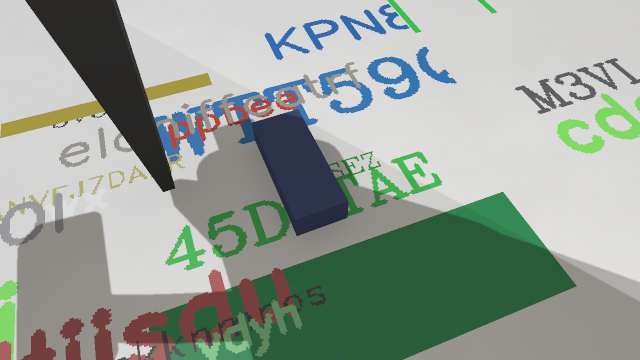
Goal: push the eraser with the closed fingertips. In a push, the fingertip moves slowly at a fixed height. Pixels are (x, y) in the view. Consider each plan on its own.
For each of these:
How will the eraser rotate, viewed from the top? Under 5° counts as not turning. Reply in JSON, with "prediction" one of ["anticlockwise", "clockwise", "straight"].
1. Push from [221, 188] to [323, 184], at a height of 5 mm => {"prediction": "anticlockwise"}
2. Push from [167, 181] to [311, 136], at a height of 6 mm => {"prediction": "clockwise"}
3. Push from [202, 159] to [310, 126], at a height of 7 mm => {"prediction": "clockwise"}
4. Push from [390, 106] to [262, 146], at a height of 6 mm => {"prediction": "anticlockwise"}
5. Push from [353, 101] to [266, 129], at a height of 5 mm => {"prediction": "anticlockwise"}
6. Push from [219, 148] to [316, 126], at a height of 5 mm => {"prediction": "clockwise"}
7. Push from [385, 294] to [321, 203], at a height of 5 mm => {"prediction": "straight"}
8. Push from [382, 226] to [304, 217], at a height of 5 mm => {"prediction": "clockwise"}
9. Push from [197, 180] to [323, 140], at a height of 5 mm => {"prediction": "clockwise"}
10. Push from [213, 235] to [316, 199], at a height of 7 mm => {"prediction": "anticlockwise"}
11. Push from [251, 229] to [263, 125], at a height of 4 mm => {"prediction": "clockwise"}
